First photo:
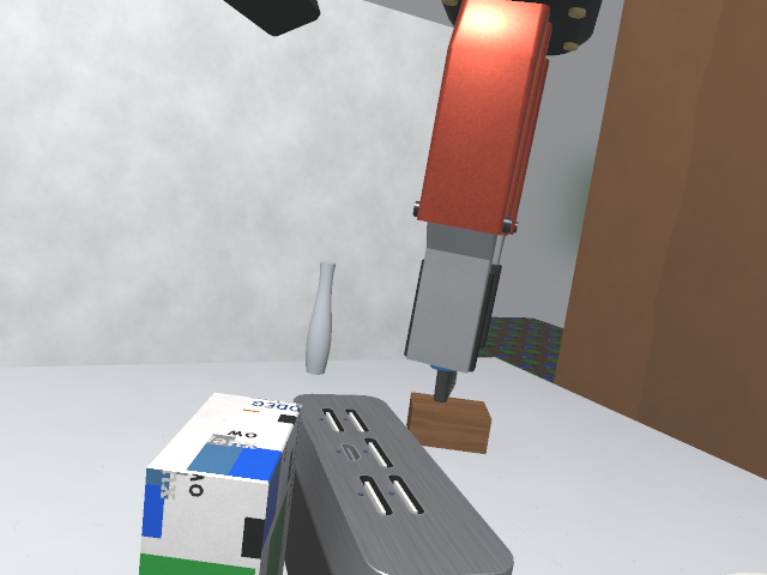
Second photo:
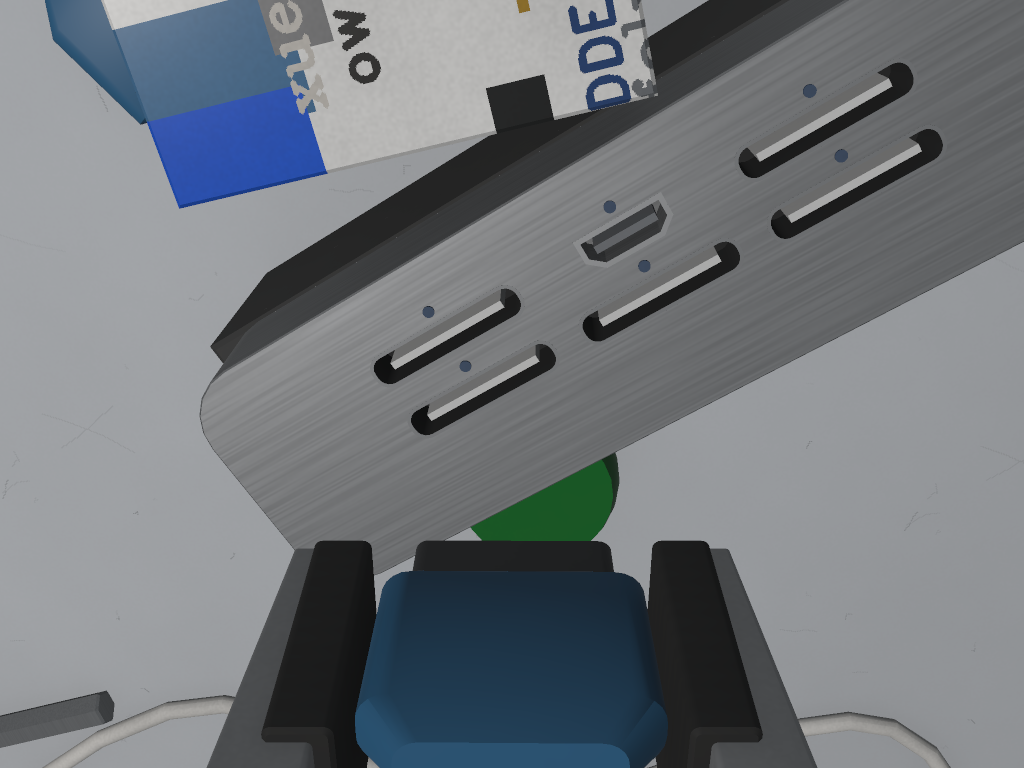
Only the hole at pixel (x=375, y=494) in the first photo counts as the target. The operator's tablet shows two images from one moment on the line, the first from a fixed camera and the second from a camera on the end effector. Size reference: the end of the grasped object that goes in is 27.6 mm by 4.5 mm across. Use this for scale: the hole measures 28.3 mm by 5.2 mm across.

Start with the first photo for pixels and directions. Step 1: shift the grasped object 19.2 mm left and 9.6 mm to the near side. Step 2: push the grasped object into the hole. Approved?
Not yet. Turn the grasped object 32° counterclockwise, as seen from its rear end. Then make that move, and guide it straight in.
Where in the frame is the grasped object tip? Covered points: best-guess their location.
[444, 391]
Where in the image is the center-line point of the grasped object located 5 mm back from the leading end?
[446, 378]
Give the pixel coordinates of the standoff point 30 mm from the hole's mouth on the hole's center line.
[386, 414]
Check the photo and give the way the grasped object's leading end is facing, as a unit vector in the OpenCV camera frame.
[-0.12, 0.98, 0.14]
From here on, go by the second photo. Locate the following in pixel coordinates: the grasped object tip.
[513, 553]
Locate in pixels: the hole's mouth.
[446, 337]
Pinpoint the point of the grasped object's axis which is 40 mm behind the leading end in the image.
[510, 757]
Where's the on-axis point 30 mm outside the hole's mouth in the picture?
[428, 415]
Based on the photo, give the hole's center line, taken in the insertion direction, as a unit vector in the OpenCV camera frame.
[0.03, -0.41, 0.91]
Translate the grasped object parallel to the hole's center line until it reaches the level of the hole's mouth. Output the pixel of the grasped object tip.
[519, 431]
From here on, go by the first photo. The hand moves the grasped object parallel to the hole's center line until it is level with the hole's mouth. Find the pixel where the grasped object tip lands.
[429, 491]
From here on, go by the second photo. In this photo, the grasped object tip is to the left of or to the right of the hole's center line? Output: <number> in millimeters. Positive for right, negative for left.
14.4
